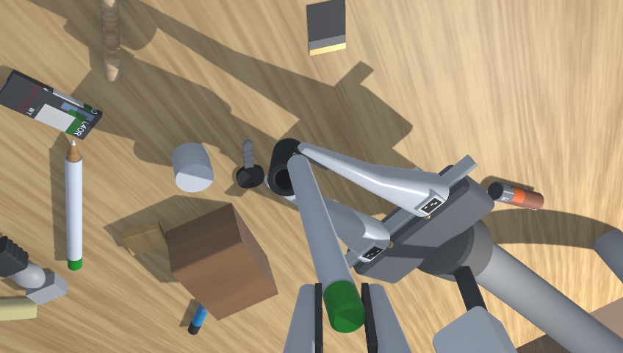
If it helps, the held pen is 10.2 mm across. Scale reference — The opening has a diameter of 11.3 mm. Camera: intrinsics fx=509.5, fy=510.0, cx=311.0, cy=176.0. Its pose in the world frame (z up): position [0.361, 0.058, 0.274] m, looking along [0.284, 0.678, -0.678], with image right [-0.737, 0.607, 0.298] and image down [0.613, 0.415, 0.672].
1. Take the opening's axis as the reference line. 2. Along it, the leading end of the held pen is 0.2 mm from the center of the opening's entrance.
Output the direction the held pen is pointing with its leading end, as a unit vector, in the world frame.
[0.11, 0.35, -0.93]
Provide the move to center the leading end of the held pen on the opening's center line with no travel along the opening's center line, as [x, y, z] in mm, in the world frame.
[13.0, 6.9, 3.5]
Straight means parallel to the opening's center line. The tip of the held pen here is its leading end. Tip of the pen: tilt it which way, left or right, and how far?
9.0° to the right
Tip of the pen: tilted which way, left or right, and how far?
9.0° to the left
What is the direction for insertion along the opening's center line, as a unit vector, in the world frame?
[0.00, 0.45, -0.89]
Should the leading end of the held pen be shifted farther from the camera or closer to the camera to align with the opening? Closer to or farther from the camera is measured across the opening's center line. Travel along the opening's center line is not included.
Farther
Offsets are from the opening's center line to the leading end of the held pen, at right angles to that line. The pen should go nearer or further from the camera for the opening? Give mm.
Further, 14.9 mm.
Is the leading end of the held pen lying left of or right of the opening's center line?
Right
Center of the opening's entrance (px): [286, 180]
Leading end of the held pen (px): [294, 153]
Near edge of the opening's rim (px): [287, 169]
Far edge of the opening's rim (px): [284, 190]
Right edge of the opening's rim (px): [297, 181]
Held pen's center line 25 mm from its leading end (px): [301, 174]
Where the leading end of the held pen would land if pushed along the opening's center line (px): [294, 153]
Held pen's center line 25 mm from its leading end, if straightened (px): [292, 174]
